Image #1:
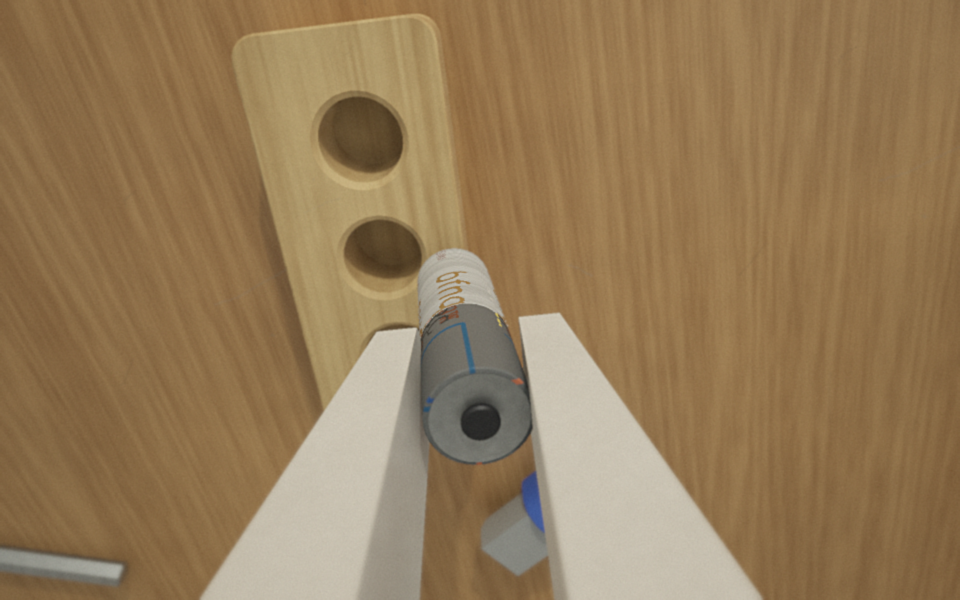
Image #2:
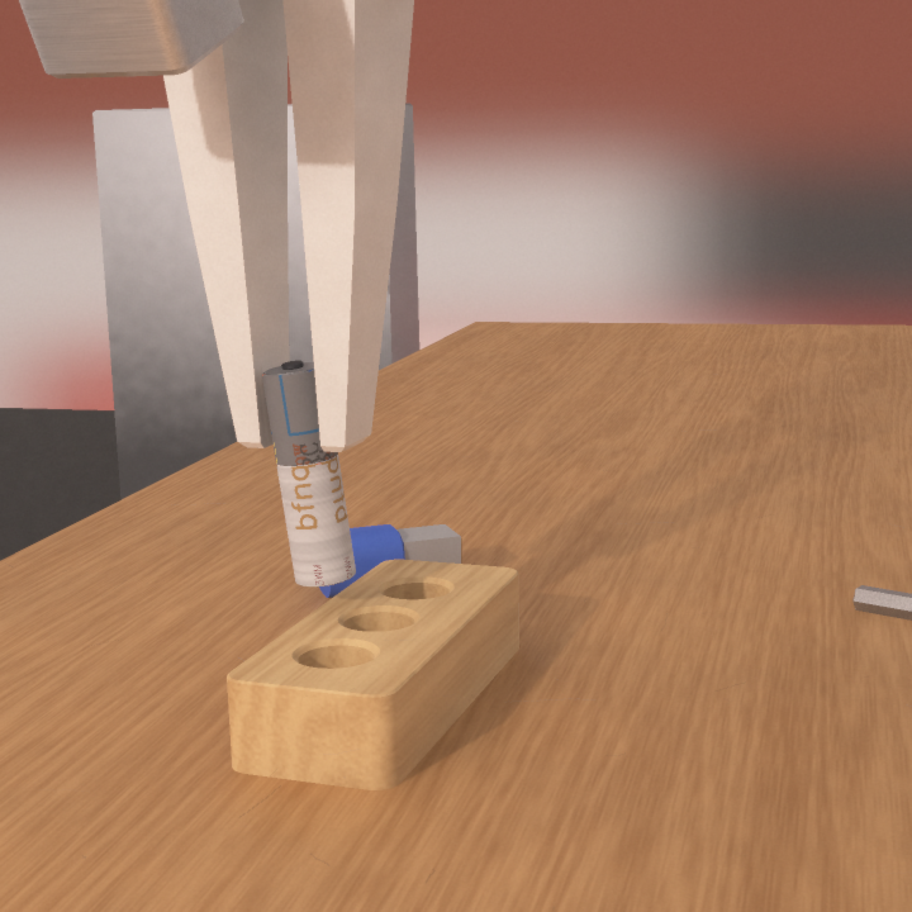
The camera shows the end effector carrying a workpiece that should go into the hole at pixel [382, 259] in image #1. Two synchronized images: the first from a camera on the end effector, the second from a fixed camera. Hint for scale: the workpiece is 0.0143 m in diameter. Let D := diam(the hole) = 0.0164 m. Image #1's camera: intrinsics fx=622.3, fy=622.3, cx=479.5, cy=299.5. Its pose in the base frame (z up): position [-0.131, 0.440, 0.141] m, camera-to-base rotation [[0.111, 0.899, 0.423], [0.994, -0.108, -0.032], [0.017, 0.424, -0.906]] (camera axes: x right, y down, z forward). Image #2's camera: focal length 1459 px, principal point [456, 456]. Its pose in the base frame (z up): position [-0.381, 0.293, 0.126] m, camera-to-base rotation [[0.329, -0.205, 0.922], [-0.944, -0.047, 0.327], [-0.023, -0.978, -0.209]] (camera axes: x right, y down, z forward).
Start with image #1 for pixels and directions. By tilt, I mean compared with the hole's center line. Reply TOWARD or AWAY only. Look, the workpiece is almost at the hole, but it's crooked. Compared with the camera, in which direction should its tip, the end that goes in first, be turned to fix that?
TOWARD

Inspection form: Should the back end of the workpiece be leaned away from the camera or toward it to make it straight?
The back end should be leaned 4° away from the camera.
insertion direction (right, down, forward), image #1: [-0.02, -0.42, 0.91]
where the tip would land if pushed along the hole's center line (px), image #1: [454, 268]

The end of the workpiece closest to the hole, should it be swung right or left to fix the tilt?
It should be swung right.

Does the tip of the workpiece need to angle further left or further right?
Further right
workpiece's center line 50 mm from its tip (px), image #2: [293, 368]
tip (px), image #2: [326, 577]
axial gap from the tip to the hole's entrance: 7.4 mm
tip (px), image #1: [453, 282]
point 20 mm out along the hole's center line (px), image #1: [368, 299]
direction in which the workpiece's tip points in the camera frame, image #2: [0.13, 0.97, 0.22]
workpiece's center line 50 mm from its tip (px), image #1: [480, 419]
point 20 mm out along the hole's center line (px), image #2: [375, 533]
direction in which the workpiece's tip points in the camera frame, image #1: [-0.11, -0.37, 0.92]
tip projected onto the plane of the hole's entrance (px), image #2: [327, 608]
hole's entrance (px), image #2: [378, 618]
